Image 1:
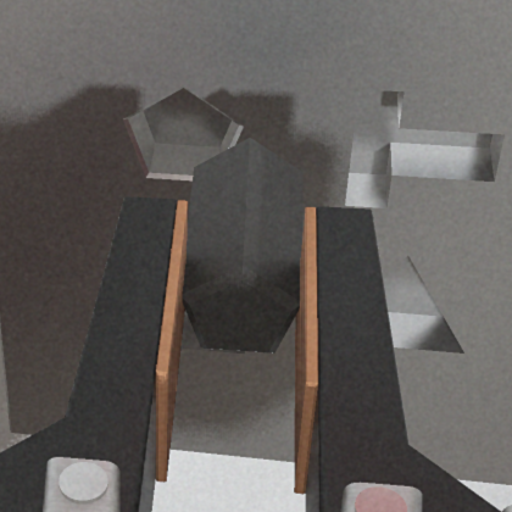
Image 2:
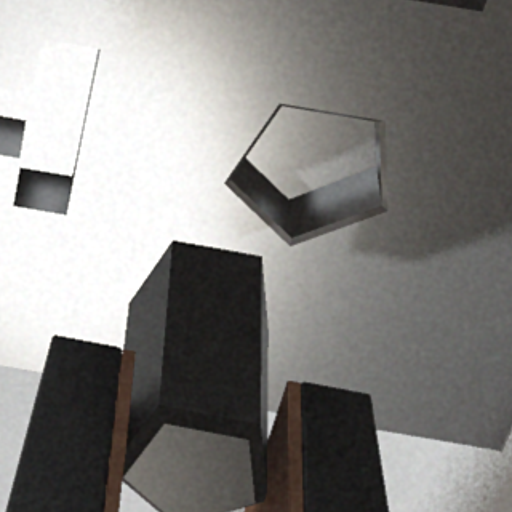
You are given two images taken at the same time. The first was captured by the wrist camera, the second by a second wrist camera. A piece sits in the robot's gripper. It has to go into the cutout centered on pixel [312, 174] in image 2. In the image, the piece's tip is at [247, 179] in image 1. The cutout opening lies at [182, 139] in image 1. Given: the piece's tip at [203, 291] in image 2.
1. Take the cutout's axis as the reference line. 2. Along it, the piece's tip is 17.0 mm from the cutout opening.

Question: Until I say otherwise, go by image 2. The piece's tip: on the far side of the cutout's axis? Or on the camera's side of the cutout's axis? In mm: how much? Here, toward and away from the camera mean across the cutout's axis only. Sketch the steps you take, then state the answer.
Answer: Image 2: tip at [203, 291], cutout at [312, 174]
Image 1: tip at [247, 179], cutout at [182, 139]
Let g be the gap along the axis, d the offset away from image 2's camera, and s the offset to the right in image 2
s ≈ -11.9 mm
In image 2 it looks 10.5 mm out along the axis: 0.53 g + 0.85 d + 0.05 s = 10.5
In image 1 it looks 3.9 mm out along the axis: 0.57 g - 0.75 d + 0.33 s = 3.9
Solving: g = 17.0 mm, d = 2.5 mm
Answer: far side, 2.5 mm
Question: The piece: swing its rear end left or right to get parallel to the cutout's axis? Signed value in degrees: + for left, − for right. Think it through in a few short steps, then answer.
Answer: Tip at [203, 291]
20 mm back along its center line: [197, 413]
If it were straight, that would be at [203, 415]
The difference has a component of 6.2 px left
At about 10.76 px/mm, that's 6.2 / 10.76 = 0.6 mm
Its rear end leans asin(0.6 / 20) = 2° that way, so its tip points right
Answer: -2
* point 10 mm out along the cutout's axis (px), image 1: [175, 177]
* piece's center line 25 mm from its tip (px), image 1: [240, 299]
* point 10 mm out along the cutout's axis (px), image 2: [317, 225]
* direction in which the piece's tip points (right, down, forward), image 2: [0.15, -0.63, 0.76]
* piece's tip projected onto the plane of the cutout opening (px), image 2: [203, 202]
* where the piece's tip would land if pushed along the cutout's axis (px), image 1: [255, 111]
